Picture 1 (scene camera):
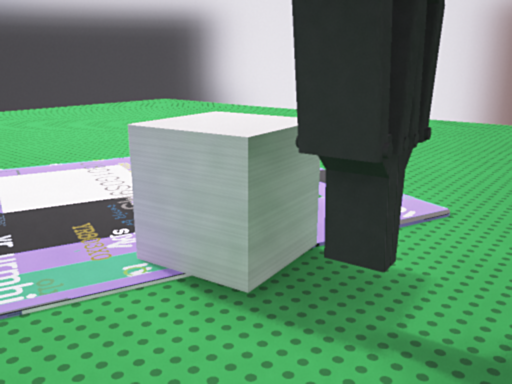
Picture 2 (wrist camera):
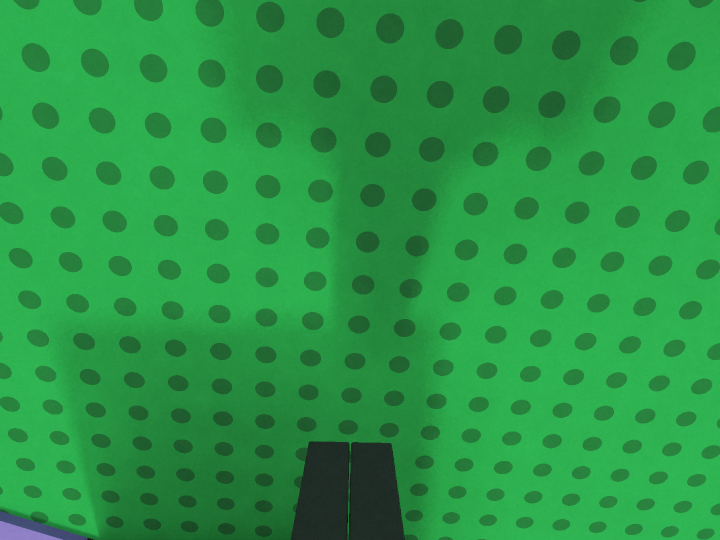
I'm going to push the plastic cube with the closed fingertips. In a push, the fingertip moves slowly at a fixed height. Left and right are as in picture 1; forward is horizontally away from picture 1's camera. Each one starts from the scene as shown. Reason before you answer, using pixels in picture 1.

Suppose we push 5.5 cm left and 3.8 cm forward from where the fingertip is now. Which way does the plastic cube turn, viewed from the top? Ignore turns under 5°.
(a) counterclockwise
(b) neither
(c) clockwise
Center of mass: (229, 188)
Path: (359, 259) to (215, 223)
Looking along the push, its line passes 2.3 cm left of the center of mass.
Pushing on the left turns it clockwise.
Answer: c

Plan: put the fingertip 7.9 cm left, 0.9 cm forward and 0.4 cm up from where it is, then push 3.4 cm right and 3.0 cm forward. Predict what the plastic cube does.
Center of mass: (229, 188)
Path: (144, 238) to (237, 213)
Looking along the push, its line passes 2.1 cm right of the center of mass.
Pushing on the right turns it counterclockwise.
Answer: It slides, and turns counterclockwise by about 10° (seen from above).

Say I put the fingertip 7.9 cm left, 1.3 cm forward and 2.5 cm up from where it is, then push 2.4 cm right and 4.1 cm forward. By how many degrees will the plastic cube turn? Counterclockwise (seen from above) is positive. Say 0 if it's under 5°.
Center of mass: (229, 188)
Path: (143, 182) to (216, 160)
The line of the push goes through the center of mass.
That leaves almost no lever to turn it.
Answer: 0

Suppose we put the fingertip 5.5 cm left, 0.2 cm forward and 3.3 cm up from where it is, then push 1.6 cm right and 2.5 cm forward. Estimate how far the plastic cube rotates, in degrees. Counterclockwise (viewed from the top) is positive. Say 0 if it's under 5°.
Center of mass: (229, 188)
Path: (205, 167) to (253, 153)
Looking along the push, its line passes 2.9 cm right of the center of mass.
Pushing on the right turns it counterclockwise.
Answer: 11

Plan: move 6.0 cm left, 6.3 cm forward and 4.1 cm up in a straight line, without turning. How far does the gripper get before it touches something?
Path of the gripper's tip: (359, 259) to (207, 122)
Height above the table: 2.3 cm to 6.4 cm
After 3.7 cm, a finger hits the plastic cube at (254, 135).
Answer: About 3.7 cm
